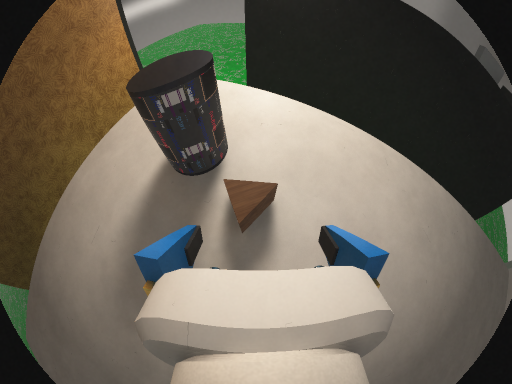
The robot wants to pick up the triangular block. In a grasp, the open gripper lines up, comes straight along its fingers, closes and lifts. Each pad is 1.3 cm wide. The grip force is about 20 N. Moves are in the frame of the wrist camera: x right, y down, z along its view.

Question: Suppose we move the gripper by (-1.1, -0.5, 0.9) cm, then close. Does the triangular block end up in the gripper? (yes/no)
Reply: no

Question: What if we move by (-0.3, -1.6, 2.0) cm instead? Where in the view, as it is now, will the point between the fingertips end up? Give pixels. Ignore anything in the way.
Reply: (256, 207)
